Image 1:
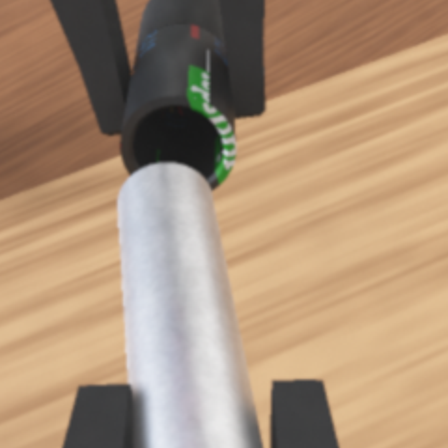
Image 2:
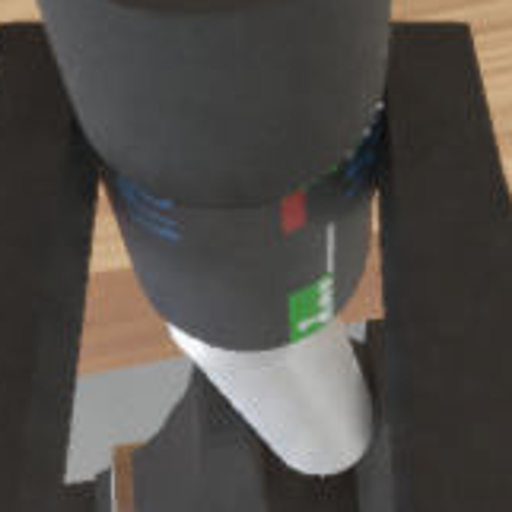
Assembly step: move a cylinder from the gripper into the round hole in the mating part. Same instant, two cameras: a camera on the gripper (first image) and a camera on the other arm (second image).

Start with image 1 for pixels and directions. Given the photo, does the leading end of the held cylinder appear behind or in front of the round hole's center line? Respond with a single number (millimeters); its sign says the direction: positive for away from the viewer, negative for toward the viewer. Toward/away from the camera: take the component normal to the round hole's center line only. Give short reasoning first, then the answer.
Image 1: tip at (164, 197), round hole at (178, 150)
Image 2: tip at (237, 283), round hole at (250, 233)
Let g be the gap along the axis, d the offset away from image 1's camera, and s the offset to the right in image 1
s ≈ -1.4 mm
In image 1 it looks 6.3 mm out along the axis: 0.51 g + 0.86 d + 0.01 s = 6.3
In image 2 it looks 3.7 mm out along the axis: 0.37 g - 0.92 d - 0.12 s = 3.7
Solving: g = 11.2 mm, d = 0.7 mm
=> 0.7

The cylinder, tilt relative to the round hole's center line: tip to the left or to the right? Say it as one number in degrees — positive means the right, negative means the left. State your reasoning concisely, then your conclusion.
Tip at (164, 197)
30 mm back along its center line: (186, 360)
If it were straight, that would be at (151, 354)
The difference has a component of 35.0 px to the right
At about 9.18 px/mm, that's 35.0 / 9.18 = 3.8 mm
Its rear end leans asin(3.8 / 30) = 7° that way, so its tip points to the left
=> -7

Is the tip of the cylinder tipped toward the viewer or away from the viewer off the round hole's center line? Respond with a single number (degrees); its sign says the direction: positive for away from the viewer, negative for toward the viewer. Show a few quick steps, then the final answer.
If it were straight, the cylinder would be seen about 34° from end-on
It's seen about 36° from end-on
Its rear end leans 36 - 34 = 2° away from the viewer, so its tip points toward the viewer
=> -2

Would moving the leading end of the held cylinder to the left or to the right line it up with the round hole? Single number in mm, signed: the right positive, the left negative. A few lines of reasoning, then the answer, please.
Tip at (164, 197), round hole at (178, 150)
Gap along the axis ≈ 11.2 mm
Pushed straight in, it lands at (168, 154)
Its miss has a component of 9.6 px to the left
Scale that way ≈ 6.81 px/mm
Offset = 9.6 / 6.81 = 1.4 mm
=> 1.4

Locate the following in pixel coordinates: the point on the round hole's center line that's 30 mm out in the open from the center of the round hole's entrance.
(169, 283)

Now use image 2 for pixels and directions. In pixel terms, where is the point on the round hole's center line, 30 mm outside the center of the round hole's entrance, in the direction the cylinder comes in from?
(266, 356)

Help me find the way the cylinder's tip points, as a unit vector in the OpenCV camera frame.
[-0.14, -0.48, -0.86]

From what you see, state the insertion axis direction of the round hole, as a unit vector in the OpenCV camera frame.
[-0.02, -0.54, -0.84]

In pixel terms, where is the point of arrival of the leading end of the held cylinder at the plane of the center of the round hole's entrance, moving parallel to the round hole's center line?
(228, 229)
